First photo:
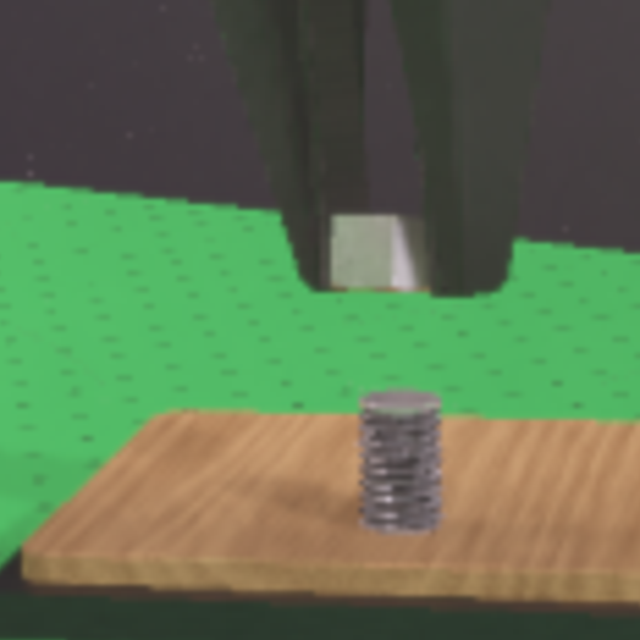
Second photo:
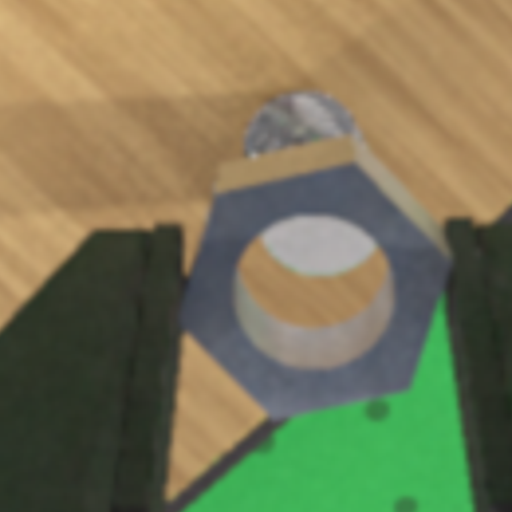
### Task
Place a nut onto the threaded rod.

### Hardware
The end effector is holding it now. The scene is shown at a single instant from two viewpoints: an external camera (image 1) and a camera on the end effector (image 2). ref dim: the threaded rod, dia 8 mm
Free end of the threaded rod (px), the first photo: (399, 397)
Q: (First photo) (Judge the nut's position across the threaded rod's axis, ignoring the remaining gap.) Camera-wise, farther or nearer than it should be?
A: Farther
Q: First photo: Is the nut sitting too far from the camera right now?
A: Yes
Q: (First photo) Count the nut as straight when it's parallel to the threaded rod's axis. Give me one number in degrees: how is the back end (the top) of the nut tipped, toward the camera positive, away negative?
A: -11°
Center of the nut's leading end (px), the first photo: (405, 292)
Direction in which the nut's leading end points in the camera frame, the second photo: [0.05, -0.21, 0.98]
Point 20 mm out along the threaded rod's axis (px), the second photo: (372, 384)
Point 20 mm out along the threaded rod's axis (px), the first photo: (396, 183)
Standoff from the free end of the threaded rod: 9.4 mm
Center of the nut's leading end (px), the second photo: (313, 256)
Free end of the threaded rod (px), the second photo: (324, 220)
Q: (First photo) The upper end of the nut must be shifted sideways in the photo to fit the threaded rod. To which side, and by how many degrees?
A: Left, 4°
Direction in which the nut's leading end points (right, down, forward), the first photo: [-0.05, 1.00, 0.00]
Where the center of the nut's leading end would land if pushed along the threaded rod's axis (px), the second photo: (294, 188)
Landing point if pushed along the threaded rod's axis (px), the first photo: (406, 391)
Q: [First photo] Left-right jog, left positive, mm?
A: 0.6 mm
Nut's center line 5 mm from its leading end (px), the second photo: (313, 282)
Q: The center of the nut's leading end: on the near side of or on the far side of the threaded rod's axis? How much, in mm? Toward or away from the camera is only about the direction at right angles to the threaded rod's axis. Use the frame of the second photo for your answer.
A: Near side, 2.6 mm
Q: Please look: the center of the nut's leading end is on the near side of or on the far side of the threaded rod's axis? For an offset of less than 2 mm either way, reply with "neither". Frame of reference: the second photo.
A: Near side
